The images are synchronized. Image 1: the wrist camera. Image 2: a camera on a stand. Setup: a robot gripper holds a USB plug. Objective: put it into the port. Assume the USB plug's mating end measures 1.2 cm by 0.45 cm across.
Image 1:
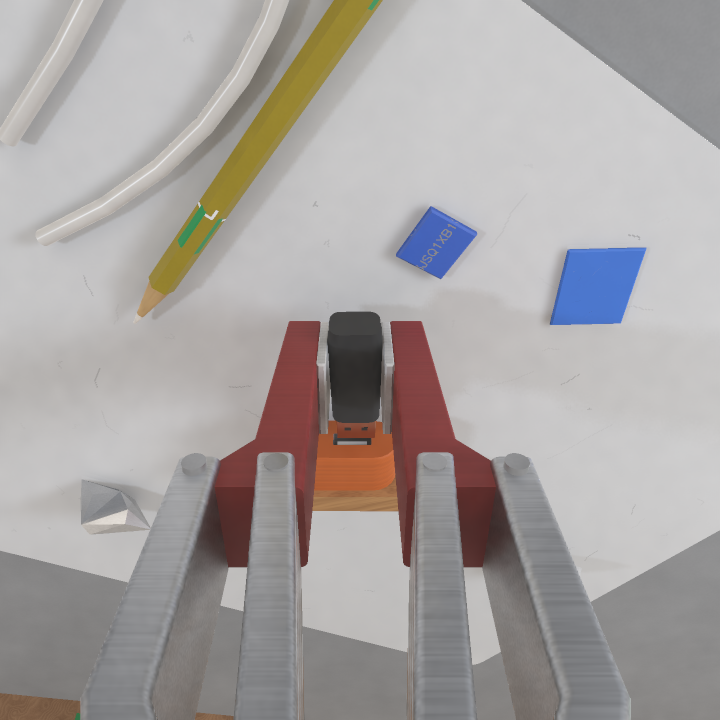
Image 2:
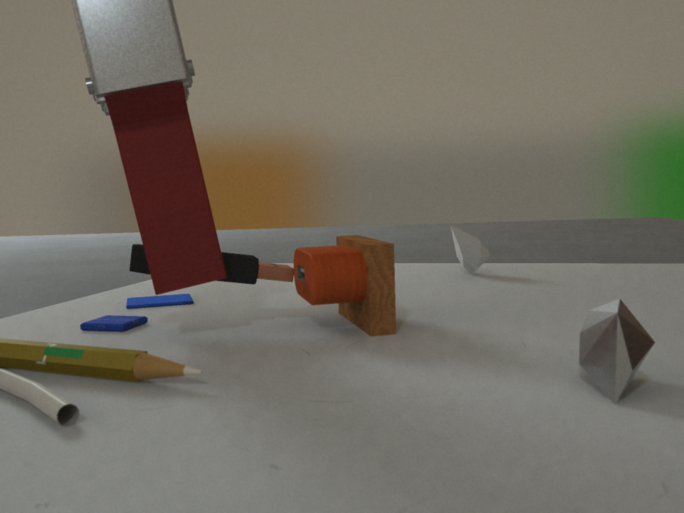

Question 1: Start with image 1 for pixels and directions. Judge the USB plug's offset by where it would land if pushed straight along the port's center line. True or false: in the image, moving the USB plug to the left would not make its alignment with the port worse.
True
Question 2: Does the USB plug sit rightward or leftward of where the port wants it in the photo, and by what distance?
Rightward, 1 mm
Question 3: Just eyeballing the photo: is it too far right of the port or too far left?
It's too far right.
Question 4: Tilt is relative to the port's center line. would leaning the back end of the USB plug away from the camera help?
yes
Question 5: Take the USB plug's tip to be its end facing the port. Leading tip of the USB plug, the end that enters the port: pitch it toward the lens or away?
Toward the lens
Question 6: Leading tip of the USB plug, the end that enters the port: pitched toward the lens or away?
Away
